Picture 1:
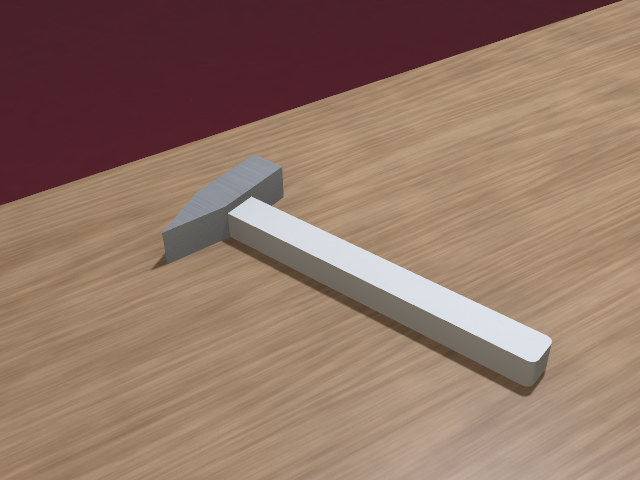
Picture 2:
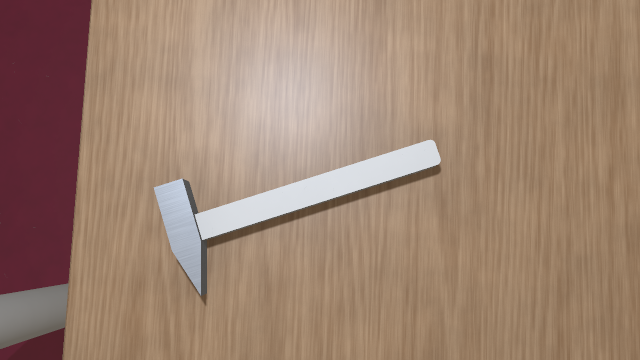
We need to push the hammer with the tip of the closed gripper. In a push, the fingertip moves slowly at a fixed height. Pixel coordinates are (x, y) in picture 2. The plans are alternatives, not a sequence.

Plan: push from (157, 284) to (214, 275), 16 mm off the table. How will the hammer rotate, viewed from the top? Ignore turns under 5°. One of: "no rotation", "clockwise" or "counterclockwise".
counterclockwise

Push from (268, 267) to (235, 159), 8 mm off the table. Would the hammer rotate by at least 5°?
Yes.

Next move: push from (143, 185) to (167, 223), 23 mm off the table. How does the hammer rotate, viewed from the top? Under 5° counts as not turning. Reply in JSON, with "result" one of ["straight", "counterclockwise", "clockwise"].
{"result": "straight"}

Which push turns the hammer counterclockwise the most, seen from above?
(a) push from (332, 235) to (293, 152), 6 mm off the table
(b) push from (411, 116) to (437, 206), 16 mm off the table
(a)

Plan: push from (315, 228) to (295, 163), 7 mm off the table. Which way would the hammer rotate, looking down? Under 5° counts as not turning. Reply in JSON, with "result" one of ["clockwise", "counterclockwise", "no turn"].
{"result": "counterclockwise"}

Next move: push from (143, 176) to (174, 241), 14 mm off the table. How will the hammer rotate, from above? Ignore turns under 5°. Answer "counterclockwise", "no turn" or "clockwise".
no turn

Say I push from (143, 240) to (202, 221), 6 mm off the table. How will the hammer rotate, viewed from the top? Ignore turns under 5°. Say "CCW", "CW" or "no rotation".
no rotation
